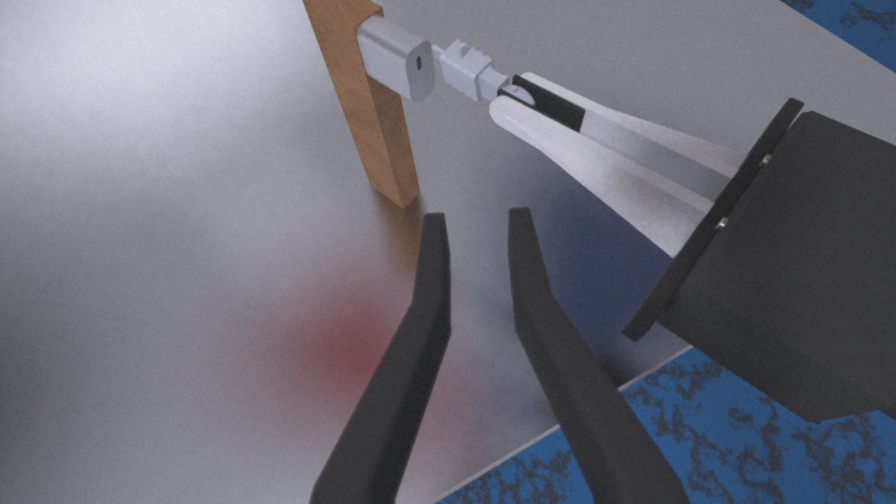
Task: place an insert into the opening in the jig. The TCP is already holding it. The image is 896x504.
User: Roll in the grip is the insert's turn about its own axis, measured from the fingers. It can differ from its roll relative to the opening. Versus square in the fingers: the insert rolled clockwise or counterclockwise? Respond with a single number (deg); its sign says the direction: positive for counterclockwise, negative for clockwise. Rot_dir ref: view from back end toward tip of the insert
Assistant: 9
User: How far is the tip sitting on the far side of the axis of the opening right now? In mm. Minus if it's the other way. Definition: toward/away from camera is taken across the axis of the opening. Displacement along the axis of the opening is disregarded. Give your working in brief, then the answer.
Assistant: Tip at (434, 50), opening at (419, 63)
Gap along the axis ≈ 2.9 mm
Pushed straight in, it lands at (430, 48)
Its miss has a component of 3.5 px away from the camera
Scale that way ≈ 1.22 px/mm
Offset = 3.5 / 1.22 = 2.9 mm
Answer: 2.9
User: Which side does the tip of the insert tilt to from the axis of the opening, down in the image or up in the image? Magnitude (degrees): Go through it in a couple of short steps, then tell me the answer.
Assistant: Tip at (434, 50)
30 mm back along its center line: (478, 77)
If it were straight, that would be at (480, 75)
The difference has a component of 2.5 px down in the image
At about 2.27 px/mm, that's 2.5 / 2.27 = 1.1 mm
Its back end leans asin(1.1 / 30) = 2° that way, so its tip points up in the image
Answer: up, 2°
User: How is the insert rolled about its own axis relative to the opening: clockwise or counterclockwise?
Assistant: counterclockwise
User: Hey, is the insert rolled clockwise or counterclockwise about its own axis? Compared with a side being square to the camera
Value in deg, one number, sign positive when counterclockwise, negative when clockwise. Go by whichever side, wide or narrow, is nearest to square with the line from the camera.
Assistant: -32
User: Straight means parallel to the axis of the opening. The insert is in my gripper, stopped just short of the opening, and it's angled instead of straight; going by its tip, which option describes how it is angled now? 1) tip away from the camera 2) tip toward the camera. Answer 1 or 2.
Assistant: 1
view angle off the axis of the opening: 53°
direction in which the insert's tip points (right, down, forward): [-0.71, -0.60, 0.38]
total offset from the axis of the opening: 9.1 mm
